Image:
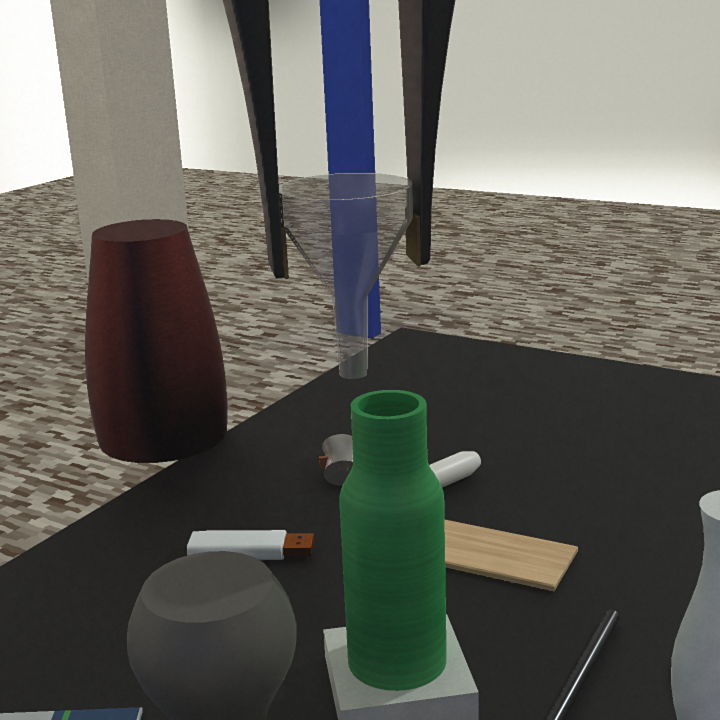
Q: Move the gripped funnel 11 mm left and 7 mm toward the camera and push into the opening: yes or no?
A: No. That move goes the wrong way. Shift the gripped funnel 11 mm right and 7 mm toward the camera. Then guide it straight in.

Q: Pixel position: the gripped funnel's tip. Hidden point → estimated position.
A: (353, 374)

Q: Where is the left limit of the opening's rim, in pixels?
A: (357, 405)

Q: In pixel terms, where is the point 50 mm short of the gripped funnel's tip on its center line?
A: (346, 218)

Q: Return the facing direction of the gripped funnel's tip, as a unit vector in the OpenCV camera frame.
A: [0.04, 0.94, 0.35]

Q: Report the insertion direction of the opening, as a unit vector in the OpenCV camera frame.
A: [0.04, 0.94, 0.35]

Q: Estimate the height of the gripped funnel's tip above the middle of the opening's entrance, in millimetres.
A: 8 mm

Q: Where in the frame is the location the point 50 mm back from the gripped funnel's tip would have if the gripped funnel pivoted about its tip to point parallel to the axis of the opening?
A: (346, 218)

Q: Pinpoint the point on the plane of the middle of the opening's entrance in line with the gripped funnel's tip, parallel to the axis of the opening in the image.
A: (354, 396)

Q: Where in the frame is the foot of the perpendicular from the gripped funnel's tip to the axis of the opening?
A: (387, 380)
